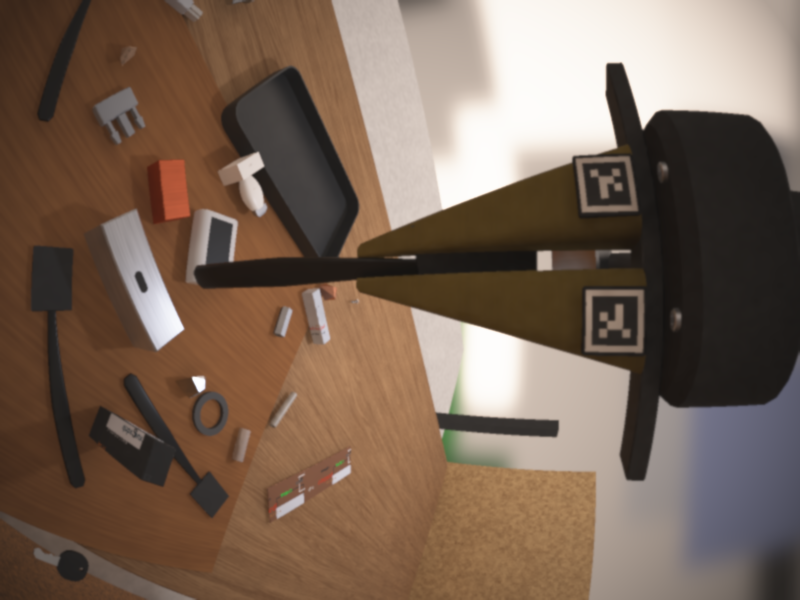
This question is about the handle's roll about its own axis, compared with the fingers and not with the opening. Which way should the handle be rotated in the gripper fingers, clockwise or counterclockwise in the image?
Clockwise
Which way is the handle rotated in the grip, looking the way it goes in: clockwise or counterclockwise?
counterclockwise
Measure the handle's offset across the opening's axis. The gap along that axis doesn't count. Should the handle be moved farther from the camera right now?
No
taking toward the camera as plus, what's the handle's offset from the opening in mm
-4 mm
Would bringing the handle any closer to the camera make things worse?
No
